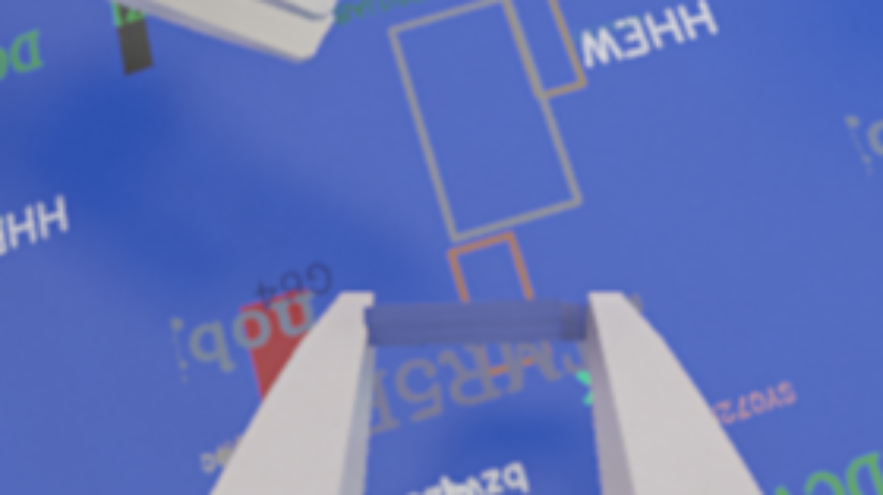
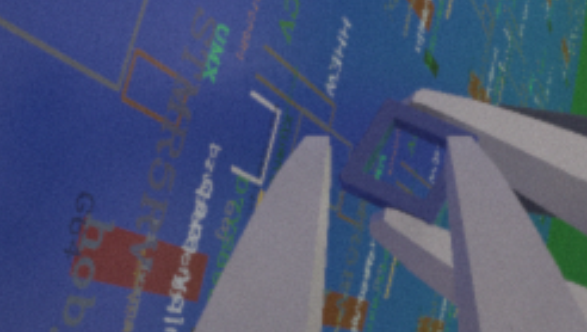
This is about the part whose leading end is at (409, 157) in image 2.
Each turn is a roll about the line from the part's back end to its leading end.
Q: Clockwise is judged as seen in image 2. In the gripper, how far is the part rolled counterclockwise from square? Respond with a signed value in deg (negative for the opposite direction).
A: -15

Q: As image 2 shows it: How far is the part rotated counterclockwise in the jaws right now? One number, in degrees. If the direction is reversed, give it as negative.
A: -15

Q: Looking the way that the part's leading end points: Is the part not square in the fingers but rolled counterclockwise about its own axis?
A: Yes

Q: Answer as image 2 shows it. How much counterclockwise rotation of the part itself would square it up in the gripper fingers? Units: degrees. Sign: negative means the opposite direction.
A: 15
